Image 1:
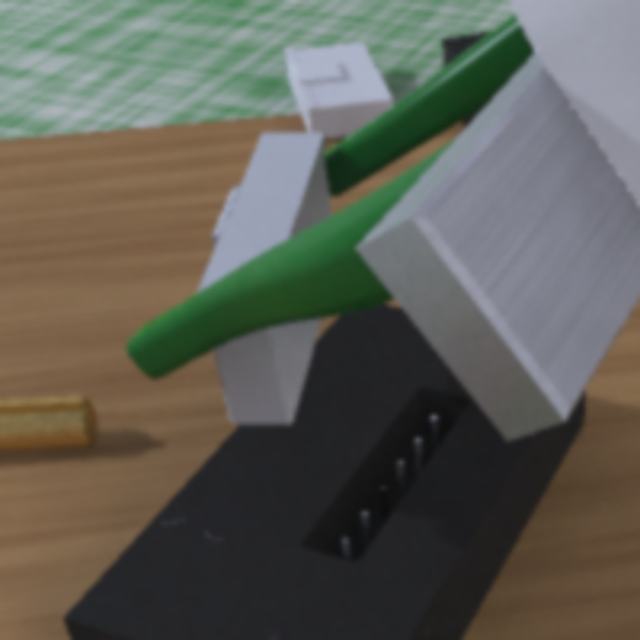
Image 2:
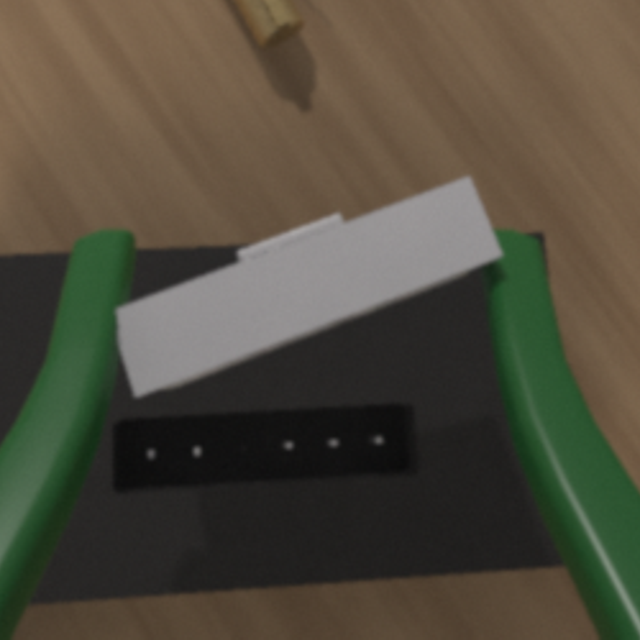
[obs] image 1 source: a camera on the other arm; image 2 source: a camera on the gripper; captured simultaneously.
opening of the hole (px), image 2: [266, 447]
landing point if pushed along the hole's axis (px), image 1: [302, 422]
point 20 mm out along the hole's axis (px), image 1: [380, 352]
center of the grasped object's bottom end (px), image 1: [288, 334]

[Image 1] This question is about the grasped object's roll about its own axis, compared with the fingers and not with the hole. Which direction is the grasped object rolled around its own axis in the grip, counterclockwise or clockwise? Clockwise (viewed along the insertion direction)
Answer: counterclockwise
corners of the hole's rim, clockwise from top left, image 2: [112, 419], [414, 402], [419, 475], [112, 494]

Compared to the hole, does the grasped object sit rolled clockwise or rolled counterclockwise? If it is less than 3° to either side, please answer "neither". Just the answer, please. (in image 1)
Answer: counterclockwise
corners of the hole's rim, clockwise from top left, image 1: [419, 386], [472, 398], [358, 563], [298, 546]
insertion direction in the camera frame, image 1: [0.01, 0.76, 0.65]
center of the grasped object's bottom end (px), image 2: [307, 297]
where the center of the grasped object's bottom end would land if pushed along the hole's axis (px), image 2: [297, 307]

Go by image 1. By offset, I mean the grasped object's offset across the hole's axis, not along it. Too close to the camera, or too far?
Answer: Too far.

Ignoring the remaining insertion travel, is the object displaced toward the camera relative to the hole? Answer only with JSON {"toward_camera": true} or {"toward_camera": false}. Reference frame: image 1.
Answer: {"toward_camera": false}
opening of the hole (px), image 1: [391, 467]

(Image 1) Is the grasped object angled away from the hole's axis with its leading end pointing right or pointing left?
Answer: right

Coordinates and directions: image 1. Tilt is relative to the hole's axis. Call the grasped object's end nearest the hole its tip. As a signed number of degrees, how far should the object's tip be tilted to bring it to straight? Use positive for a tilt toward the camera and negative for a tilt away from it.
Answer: +5°

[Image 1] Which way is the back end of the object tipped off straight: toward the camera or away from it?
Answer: The back end is tipped toward the camera.
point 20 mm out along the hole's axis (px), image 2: [275, 453]
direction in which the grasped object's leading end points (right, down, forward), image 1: [0.03, 0.70, 0.71]
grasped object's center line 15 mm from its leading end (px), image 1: [271, 246]

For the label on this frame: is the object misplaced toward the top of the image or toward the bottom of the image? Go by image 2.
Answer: Top
